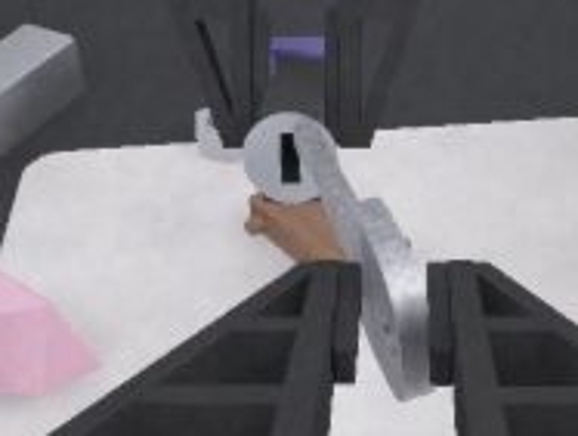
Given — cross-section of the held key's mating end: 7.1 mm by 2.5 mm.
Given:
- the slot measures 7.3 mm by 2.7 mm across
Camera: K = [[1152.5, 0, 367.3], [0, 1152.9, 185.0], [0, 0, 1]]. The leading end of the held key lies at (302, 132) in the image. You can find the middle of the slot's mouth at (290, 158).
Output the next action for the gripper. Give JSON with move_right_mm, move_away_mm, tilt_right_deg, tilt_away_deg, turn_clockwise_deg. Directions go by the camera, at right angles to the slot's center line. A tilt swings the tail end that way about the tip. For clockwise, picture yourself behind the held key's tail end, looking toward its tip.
{"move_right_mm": -0.7, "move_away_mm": 5.3, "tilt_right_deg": -21, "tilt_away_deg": -7, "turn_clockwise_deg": 7}
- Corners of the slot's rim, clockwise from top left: (279, 132), (299, 132), (300, 183), (281, 183)
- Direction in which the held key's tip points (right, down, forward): [-0.30, -0.53, 0.79]
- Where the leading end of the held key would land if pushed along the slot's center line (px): (304, 124)
